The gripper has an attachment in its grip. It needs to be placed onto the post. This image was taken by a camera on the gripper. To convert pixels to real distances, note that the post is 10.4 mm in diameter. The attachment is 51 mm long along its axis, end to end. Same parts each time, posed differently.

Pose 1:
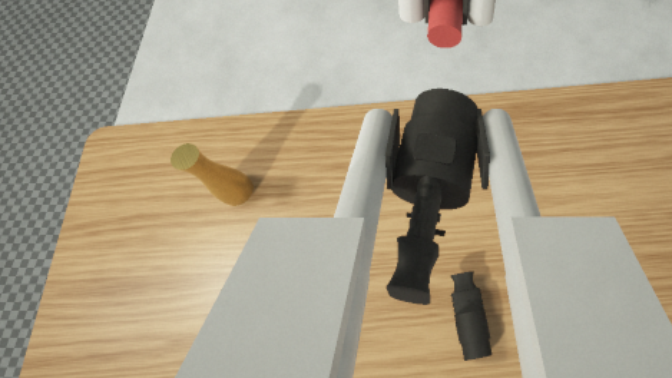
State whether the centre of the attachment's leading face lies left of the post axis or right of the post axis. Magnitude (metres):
right, 0.0019 m
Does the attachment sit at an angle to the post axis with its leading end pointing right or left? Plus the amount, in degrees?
right, 7°

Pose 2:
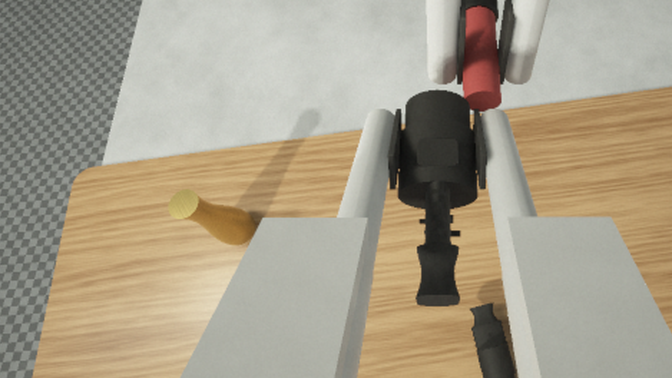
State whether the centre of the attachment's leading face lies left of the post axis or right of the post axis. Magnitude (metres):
left, 0.0124 m
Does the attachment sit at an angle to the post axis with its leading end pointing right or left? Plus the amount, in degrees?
0°

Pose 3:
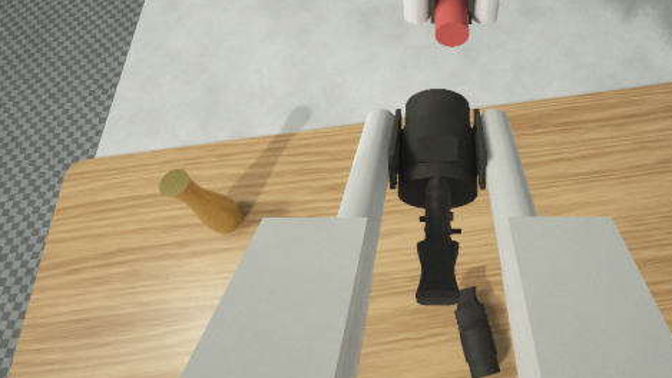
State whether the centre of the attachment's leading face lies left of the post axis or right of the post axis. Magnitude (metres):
left, 0.0045 m
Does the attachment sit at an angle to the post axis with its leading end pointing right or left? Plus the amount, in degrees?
0°

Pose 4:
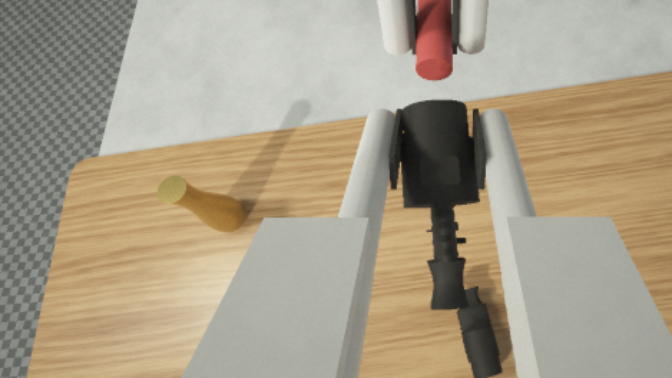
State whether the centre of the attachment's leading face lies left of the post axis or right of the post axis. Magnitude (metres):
0.0000 m
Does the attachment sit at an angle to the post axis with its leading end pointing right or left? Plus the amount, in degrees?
left, 5°

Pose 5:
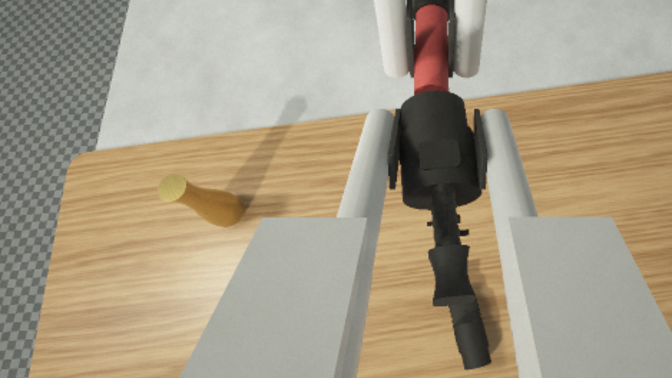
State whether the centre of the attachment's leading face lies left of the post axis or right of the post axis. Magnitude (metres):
right, 0.0004 m
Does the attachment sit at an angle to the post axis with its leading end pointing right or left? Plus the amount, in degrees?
left, 6°

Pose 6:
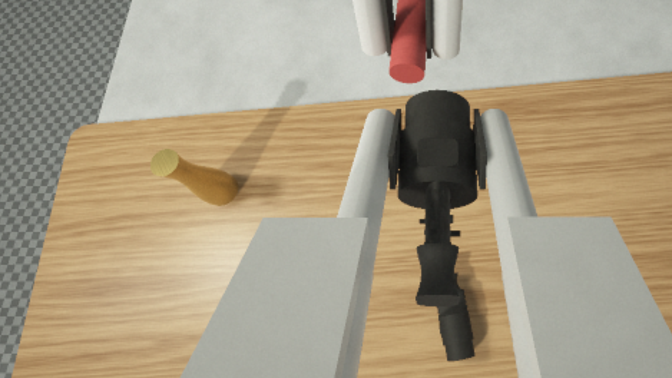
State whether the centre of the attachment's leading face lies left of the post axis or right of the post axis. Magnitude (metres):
right, 0.0095 m
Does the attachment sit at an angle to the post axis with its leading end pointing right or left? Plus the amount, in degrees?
left, 3°

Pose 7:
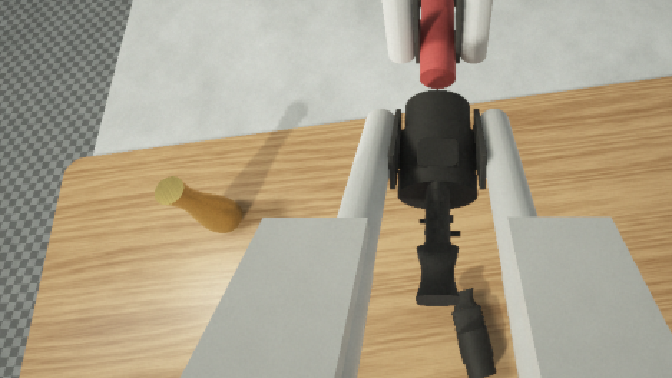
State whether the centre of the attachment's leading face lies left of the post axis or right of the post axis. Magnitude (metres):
0.0000 m
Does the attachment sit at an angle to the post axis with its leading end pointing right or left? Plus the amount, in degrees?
0°

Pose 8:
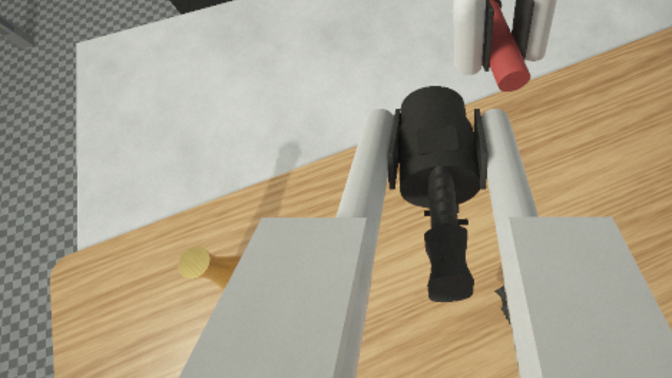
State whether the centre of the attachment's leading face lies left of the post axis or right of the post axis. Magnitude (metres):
left, 0.0248 m
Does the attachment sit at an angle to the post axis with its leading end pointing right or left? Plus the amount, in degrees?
right, 8°
